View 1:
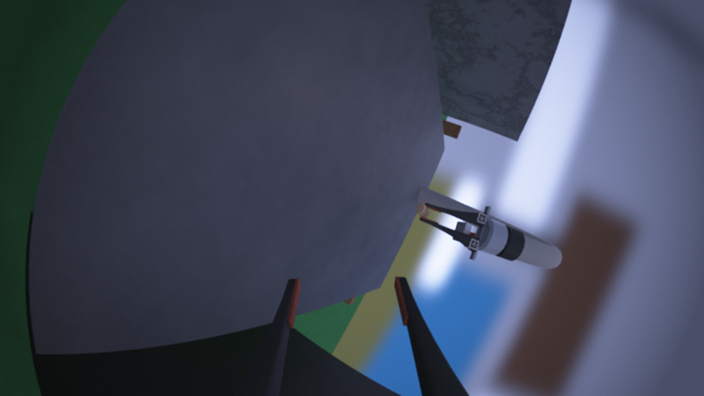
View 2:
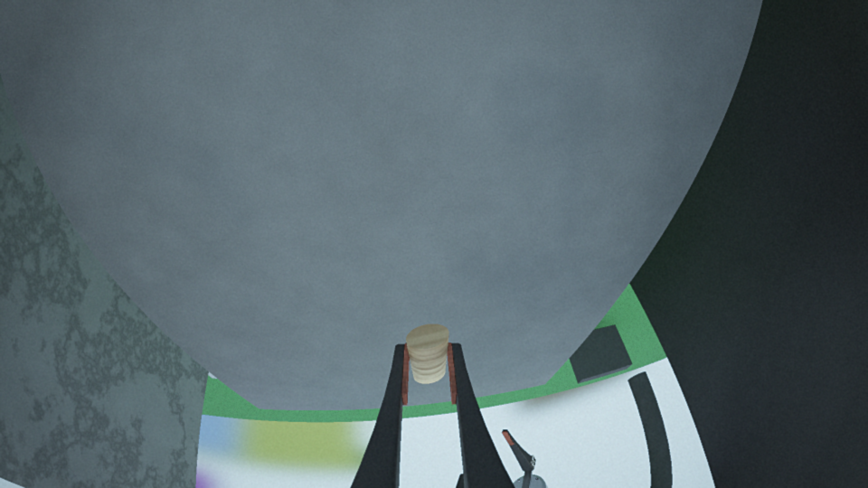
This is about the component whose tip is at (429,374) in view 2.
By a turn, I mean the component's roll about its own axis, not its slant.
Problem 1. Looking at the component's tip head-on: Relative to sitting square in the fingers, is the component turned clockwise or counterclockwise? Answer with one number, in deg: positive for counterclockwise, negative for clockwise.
-13
